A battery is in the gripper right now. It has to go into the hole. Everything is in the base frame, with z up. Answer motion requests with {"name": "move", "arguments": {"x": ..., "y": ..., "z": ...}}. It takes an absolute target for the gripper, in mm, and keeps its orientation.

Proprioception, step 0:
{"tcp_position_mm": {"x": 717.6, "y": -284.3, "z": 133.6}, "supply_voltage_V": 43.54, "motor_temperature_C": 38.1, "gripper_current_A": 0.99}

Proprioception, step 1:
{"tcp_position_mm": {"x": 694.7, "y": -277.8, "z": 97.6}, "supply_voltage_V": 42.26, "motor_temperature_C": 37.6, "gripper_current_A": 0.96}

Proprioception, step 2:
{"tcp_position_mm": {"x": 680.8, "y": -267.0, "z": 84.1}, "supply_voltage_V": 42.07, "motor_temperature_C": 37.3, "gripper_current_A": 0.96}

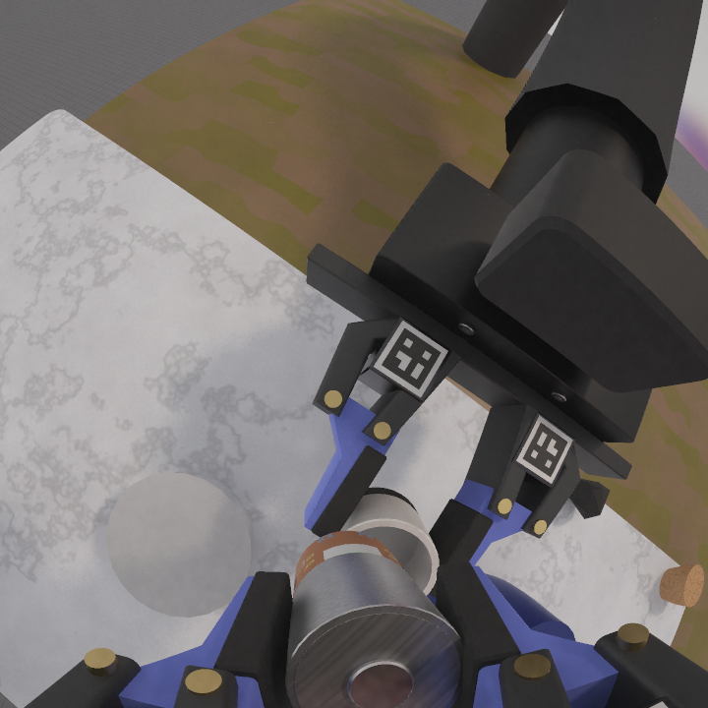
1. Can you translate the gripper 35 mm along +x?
{"name": "move", "arguments": {"x": 715.8, "y": -267.0, "z": 84.1}}
